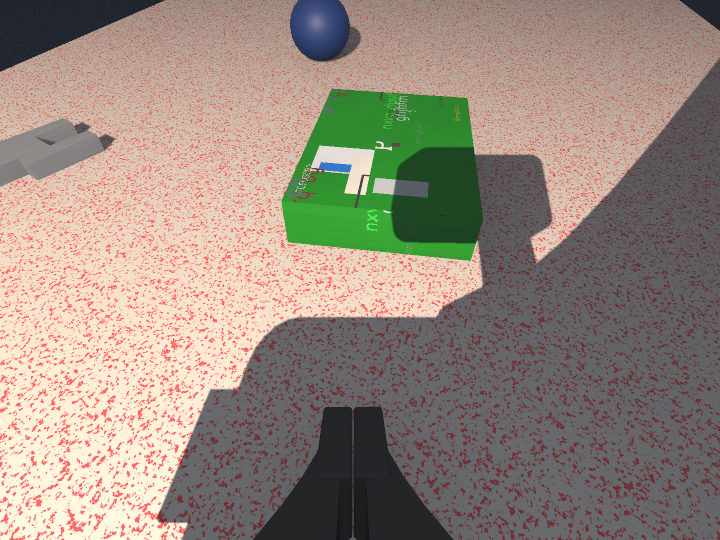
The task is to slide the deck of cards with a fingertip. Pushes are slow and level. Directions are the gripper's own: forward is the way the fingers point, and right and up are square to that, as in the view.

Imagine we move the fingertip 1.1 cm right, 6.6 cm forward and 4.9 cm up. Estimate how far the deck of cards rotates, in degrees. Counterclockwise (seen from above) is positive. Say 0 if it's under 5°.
0

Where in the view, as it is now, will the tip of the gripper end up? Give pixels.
[382, 215]

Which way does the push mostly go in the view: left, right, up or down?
up

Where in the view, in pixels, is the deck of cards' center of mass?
[389, 160]

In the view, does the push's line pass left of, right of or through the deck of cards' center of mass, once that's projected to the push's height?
Through it

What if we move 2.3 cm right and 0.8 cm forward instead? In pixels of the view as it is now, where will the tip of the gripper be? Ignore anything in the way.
[442, 413]
